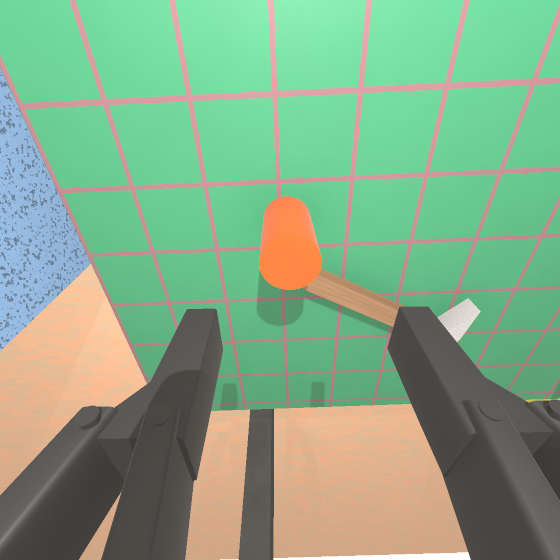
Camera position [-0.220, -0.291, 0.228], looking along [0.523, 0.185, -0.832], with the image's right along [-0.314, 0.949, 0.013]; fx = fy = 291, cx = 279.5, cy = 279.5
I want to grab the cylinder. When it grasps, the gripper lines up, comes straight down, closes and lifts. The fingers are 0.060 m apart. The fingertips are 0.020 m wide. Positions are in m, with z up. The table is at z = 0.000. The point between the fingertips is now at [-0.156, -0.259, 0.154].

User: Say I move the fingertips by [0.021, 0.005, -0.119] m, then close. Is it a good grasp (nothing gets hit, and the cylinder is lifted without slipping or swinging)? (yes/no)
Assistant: yes

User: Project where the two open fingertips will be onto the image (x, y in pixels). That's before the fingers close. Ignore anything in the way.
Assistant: [246, 238] and [329, 237]

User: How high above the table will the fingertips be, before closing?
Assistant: 0.035 m
